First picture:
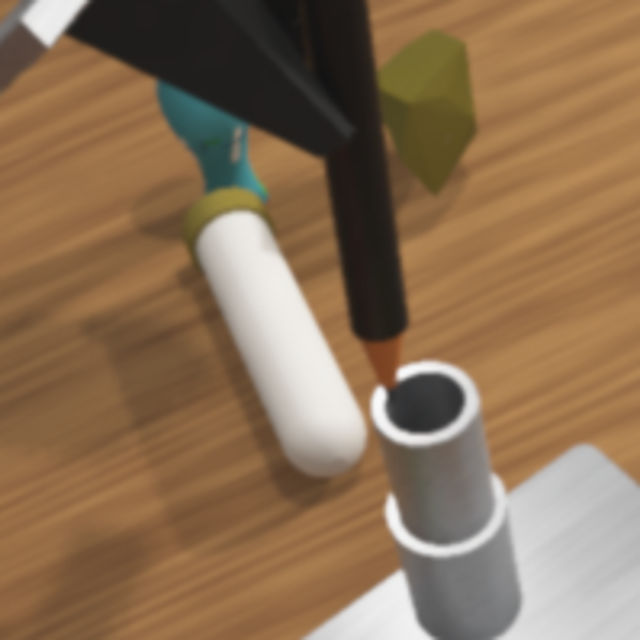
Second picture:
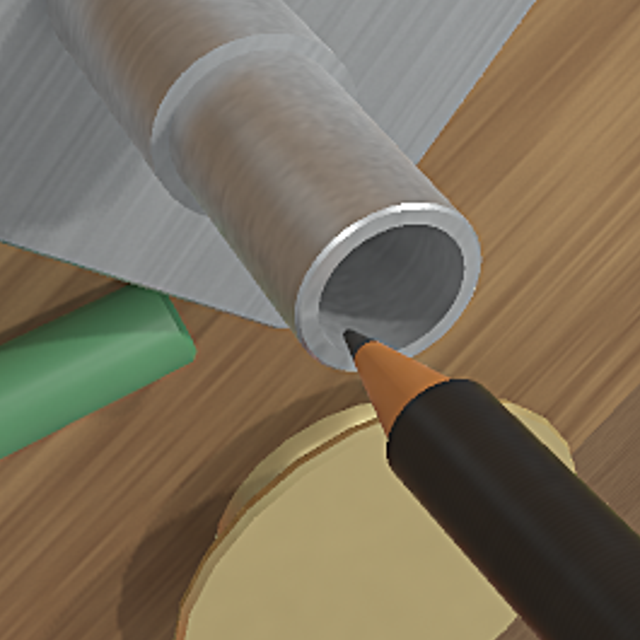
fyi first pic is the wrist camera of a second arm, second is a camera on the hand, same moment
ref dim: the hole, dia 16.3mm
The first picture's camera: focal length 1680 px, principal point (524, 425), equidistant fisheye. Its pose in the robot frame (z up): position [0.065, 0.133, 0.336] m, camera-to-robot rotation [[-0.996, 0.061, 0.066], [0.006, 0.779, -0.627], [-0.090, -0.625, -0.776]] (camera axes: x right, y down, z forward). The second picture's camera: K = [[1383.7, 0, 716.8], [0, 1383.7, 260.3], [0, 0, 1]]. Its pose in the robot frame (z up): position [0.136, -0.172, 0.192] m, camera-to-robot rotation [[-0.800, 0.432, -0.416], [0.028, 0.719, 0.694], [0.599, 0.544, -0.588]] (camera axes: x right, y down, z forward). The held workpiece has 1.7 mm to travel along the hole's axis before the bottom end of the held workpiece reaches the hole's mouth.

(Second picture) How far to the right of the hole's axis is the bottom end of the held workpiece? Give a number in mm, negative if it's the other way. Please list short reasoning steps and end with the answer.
Leading end at (348, 333), hole at (393, 291)
Gap along the axis ≈ 1.7 mm
Pushed straight in, it lands at (340, 324)
Its miss has a component of 61.4 px left
Scale that way ≈ 10.09 px/mm
Offset = 61.4 / 10.09 = 6.1 mm
Final answer: -6.1
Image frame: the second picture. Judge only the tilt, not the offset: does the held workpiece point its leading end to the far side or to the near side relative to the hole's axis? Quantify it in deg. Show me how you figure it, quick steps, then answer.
If it were straight, the held workpiece would be seen about 46° from end-on
It's seen about 39° from end-on
Its rear end leans 46 - 39 = 7° to the near side, so its leading end points to the far side
Final answer: far side, 7°
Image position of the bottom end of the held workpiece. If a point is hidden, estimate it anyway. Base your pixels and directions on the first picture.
(391, 402)
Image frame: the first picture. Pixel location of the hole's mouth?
(424, 402)
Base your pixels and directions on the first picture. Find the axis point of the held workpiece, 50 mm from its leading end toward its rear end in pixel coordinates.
(359, 188)
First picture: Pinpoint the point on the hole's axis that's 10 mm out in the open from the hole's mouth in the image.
(417, 368)
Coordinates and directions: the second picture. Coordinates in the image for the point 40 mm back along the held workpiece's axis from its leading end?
(563, 559)
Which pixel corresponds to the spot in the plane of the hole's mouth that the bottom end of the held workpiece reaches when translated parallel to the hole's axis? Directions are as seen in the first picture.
(392, 407)
